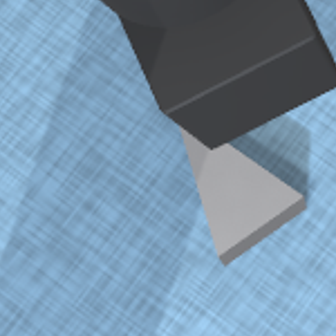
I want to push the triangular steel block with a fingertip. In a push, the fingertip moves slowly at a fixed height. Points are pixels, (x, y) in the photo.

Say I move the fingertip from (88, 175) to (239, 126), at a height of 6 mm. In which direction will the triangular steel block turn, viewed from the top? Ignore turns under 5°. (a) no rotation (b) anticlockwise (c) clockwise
c
